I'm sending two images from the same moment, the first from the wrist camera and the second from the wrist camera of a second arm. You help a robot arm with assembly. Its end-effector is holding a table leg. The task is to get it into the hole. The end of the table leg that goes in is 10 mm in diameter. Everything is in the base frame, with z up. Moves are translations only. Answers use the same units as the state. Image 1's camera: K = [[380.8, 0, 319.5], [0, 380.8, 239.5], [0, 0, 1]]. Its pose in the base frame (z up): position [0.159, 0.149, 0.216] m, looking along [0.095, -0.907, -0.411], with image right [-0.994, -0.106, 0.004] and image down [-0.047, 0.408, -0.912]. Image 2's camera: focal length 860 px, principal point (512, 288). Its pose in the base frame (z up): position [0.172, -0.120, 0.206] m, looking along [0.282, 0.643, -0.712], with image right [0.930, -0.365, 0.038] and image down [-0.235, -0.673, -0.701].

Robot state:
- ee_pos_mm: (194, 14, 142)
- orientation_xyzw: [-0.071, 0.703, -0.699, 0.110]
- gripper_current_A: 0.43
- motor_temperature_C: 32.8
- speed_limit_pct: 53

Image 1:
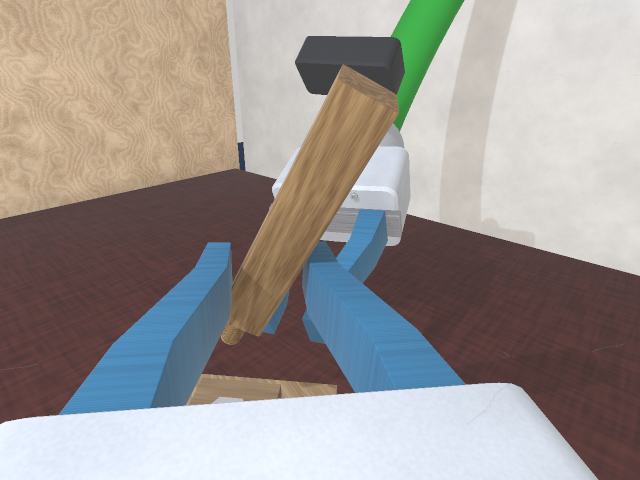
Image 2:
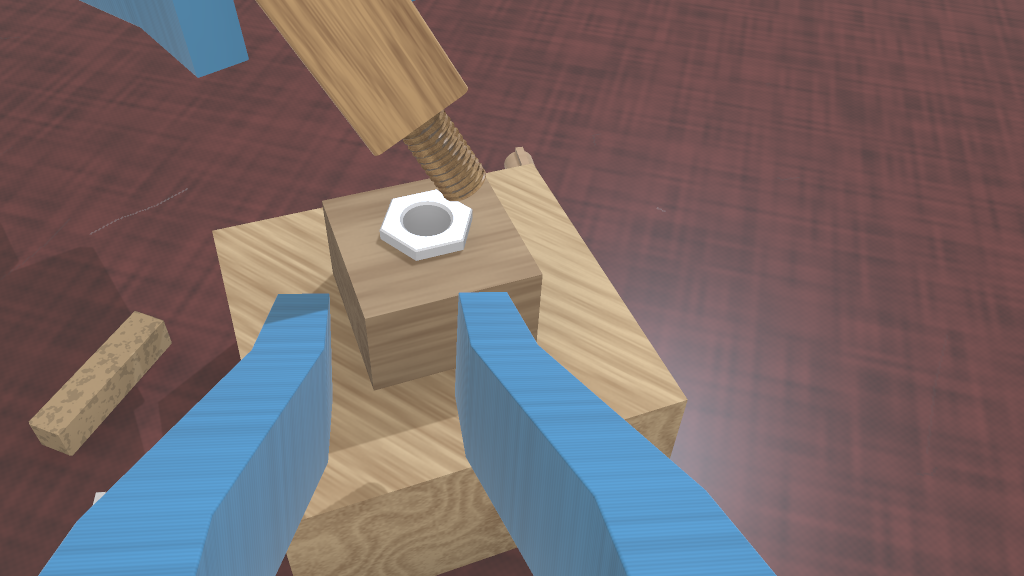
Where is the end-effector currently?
(194, 14, 142)

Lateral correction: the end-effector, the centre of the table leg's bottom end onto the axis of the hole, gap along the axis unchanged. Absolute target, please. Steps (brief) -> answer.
Now at (194, 14, 142)
Move by (-2, 22, 0)
x: 194 - 2 = 192
y: 14 + 22 = 36
z: 142 + 0 = 142
So: (192, 36, 142)
